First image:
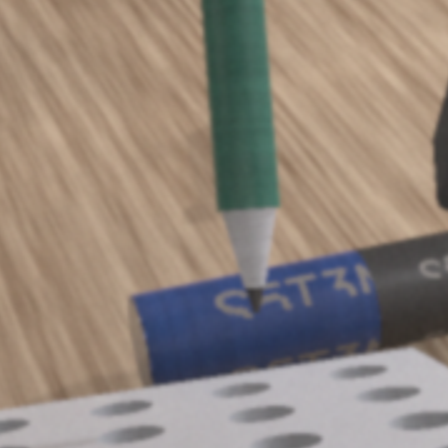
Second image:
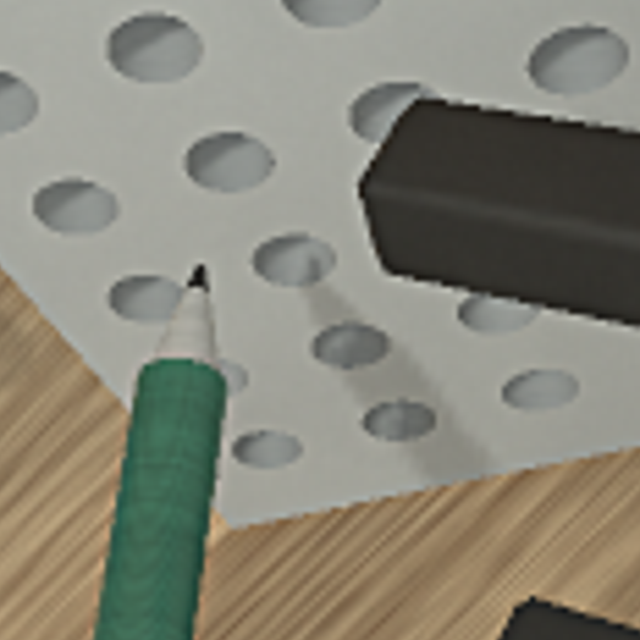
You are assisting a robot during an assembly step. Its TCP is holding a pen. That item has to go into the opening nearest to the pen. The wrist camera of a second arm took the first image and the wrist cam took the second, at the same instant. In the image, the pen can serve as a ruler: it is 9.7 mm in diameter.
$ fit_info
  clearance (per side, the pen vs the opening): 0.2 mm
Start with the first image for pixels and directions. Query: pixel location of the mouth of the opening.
[261, 414]

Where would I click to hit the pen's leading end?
[256, 313]

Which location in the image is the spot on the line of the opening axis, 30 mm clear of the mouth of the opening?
[237, 213]

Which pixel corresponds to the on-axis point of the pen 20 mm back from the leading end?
[246, 179]

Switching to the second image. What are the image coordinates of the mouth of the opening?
[229, 163]

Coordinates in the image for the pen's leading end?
[201, 267]

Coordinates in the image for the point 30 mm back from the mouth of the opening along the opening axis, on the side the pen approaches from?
[226, 388]

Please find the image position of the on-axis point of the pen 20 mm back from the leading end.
[176, 421]

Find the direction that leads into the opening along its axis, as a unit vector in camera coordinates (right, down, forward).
[0.05, -0.88, 0.47]

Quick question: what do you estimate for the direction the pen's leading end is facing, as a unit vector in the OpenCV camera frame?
[0.15, -0.87, 0.47]

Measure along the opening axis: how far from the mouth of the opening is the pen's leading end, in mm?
14.7 mm

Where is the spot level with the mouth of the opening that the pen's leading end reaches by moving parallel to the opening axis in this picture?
[203, 161]

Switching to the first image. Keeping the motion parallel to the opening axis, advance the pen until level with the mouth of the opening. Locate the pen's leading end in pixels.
[268, 409]

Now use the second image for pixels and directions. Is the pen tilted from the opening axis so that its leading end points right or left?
Right

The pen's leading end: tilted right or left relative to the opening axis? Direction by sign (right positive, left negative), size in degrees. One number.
6

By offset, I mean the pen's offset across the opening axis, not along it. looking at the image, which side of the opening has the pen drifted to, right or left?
left

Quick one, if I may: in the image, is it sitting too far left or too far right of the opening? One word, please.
left

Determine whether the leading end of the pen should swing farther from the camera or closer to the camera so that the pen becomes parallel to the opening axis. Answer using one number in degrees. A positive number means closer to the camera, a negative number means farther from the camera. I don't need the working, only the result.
1
